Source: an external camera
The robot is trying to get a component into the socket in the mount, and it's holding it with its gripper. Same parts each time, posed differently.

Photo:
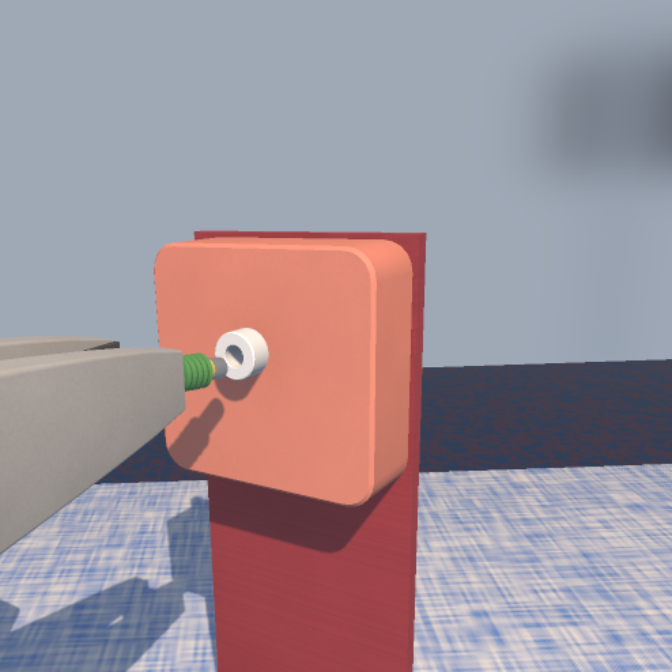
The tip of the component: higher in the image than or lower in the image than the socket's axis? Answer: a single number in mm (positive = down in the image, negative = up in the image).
1.9
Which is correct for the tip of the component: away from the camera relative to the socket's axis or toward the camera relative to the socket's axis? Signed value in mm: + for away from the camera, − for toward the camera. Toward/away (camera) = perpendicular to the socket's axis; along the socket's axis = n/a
1.2
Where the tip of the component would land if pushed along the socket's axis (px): [232, 363]

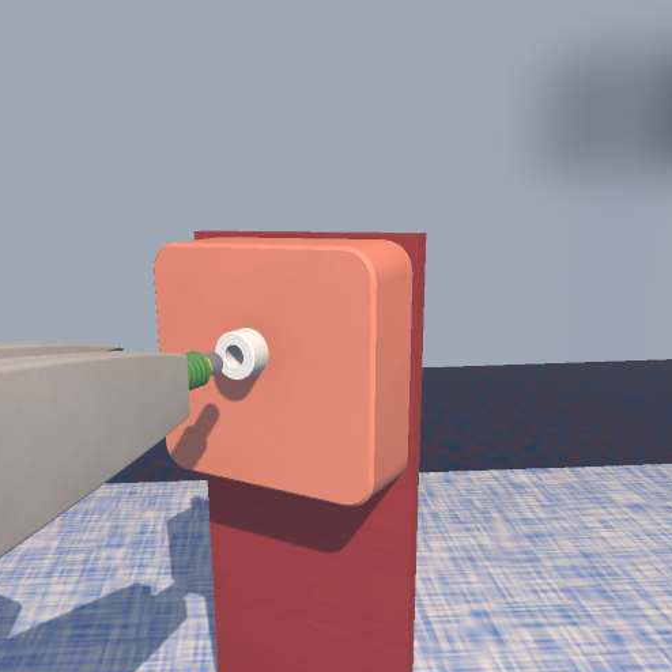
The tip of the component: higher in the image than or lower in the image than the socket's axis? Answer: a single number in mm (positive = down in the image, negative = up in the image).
0.0
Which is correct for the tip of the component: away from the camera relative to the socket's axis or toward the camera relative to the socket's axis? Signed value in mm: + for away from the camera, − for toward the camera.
0.0
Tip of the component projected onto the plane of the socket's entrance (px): [233, 356]

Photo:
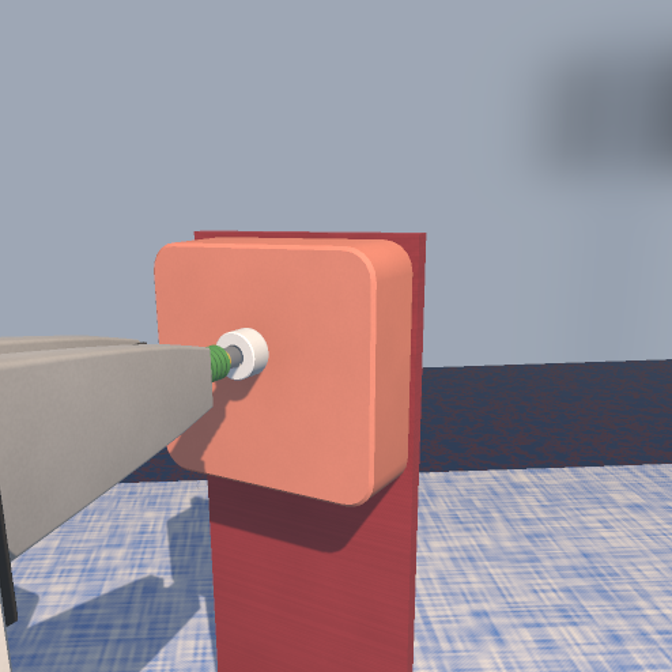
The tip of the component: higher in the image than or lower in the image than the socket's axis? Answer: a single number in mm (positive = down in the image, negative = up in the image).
0.0
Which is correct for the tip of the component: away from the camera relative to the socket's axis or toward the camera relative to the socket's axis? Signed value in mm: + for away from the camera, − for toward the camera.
0.1
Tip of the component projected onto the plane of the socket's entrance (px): [233, 356]

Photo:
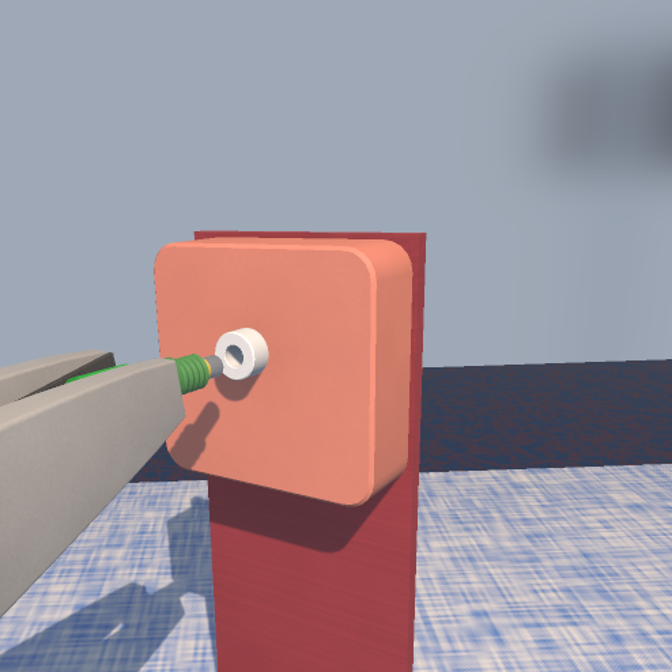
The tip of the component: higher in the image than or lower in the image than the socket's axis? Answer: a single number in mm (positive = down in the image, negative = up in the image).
0.9
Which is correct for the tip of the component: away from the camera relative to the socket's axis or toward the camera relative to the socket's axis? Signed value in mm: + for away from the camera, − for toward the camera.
1.3
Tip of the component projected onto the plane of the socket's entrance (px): [231, 360]

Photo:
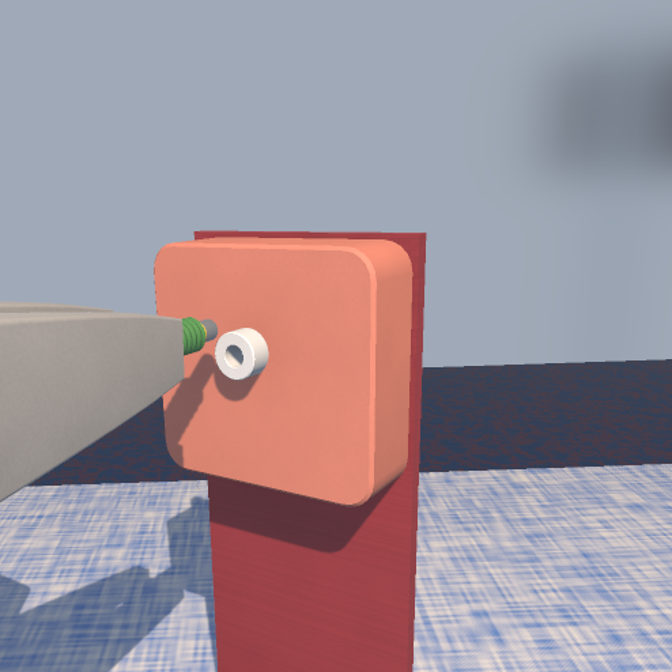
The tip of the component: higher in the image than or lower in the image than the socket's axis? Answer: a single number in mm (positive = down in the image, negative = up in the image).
-10.4
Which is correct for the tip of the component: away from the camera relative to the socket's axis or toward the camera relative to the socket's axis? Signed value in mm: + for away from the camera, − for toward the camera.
3.7
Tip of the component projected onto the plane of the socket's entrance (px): [215, 327]

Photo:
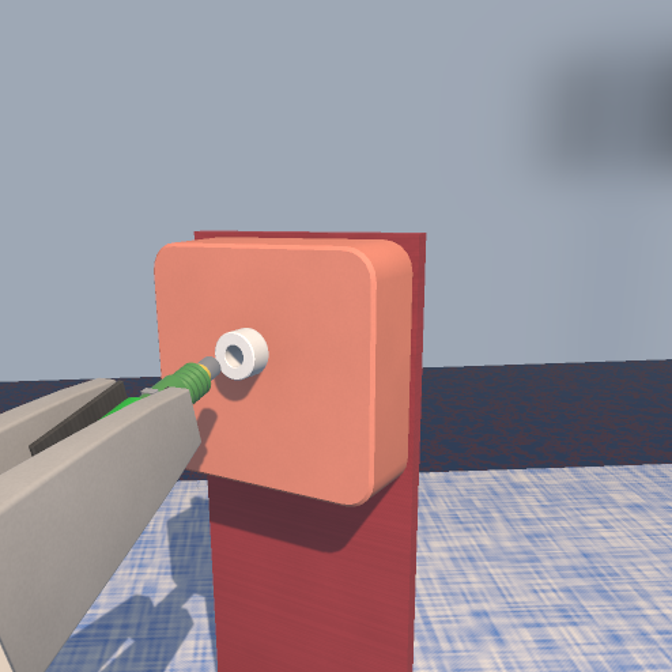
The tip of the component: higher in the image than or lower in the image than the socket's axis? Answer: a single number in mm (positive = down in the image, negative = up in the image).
0.6
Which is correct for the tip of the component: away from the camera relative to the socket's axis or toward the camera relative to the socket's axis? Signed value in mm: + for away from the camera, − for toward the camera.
1.7
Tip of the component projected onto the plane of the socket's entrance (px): [230, 359]

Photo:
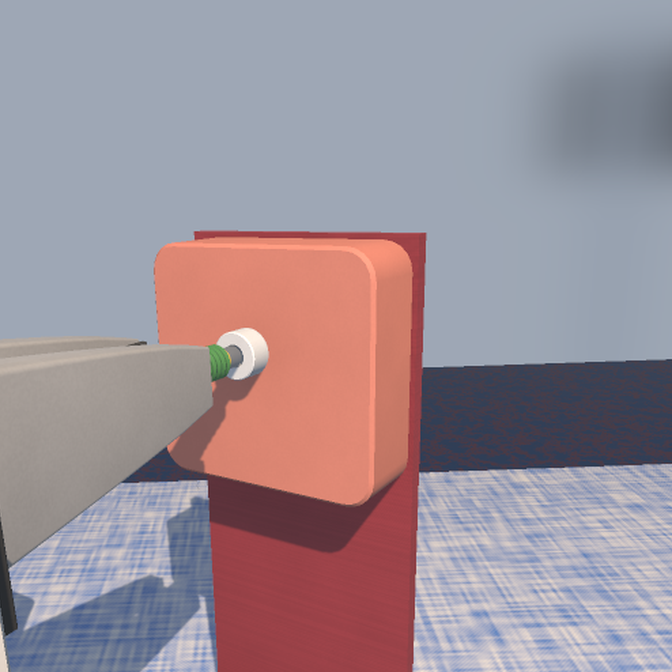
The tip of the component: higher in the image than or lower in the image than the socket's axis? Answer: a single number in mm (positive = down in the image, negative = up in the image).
-0.1
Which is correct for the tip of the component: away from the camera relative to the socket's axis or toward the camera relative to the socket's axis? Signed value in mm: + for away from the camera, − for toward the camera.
0.0
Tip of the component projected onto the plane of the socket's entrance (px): [233, 356]

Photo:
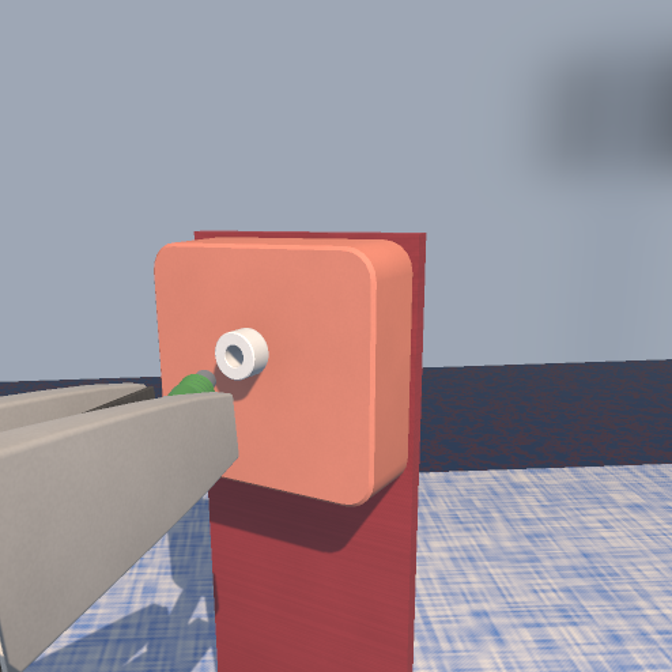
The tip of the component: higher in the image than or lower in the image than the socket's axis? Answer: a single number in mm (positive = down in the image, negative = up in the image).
4.0
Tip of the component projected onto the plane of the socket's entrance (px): [237, 368]
